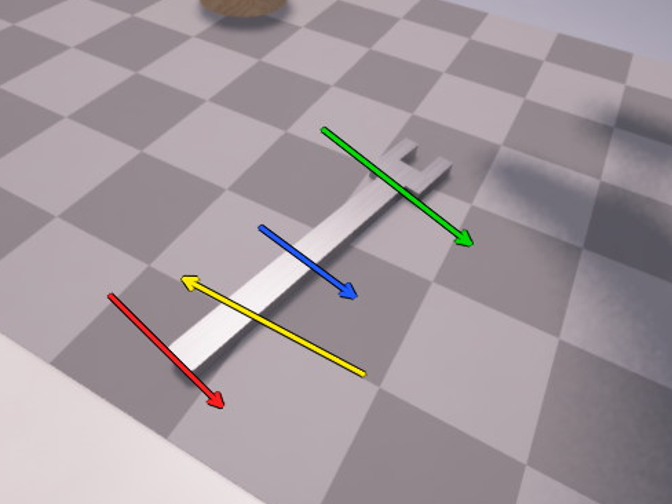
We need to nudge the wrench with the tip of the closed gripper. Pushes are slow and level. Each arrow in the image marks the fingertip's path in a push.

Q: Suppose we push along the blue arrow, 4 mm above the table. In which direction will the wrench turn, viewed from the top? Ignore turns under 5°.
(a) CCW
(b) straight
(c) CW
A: a
